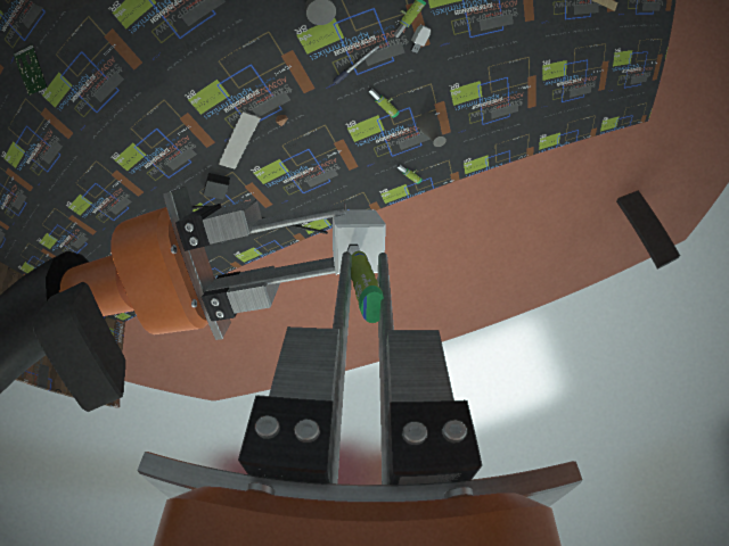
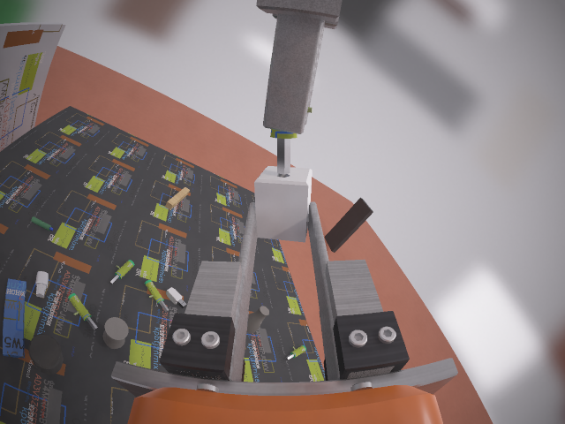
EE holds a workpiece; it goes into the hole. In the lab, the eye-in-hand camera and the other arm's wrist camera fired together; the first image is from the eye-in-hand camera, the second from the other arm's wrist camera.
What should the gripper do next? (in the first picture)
It's lined up and straight, so slide it straight in.
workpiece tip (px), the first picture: (353, 250)
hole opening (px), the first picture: (353, 249)
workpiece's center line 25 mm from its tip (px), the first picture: (360, 271)
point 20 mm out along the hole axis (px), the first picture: (358, 265)
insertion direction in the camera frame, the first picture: [-0.13, -0.40, 0.91]
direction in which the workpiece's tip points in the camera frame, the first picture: [-0.15, -0.40, 0.91]
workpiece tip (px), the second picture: (283, 172)
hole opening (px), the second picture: (283, 175)
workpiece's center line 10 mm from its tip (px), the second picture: (283, 152)
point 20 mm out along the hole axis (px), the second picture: (283, 135)
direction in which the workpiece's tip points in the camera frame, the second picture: [-0.01, 0.90, 0.45]
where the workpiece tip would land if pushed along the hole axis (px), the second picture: (283, 175)
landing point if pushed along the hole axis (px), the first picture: (353, 249)
